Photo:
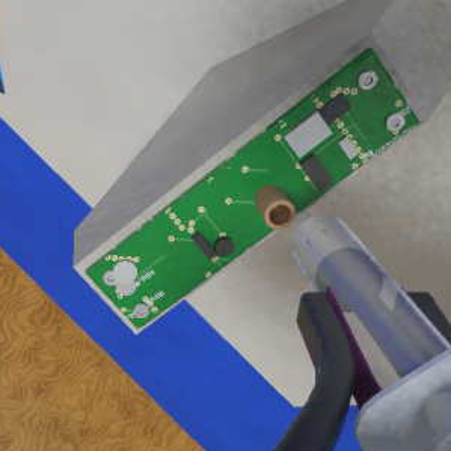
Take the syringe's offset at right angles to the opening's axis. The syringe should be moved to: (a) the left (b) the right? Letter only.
a

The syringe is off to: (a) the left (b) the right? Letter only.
b

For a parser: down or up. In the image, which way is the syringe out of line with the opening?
up

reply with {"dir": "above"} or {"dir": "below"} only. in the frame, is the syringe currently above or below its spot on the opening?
{"dir": "above"}
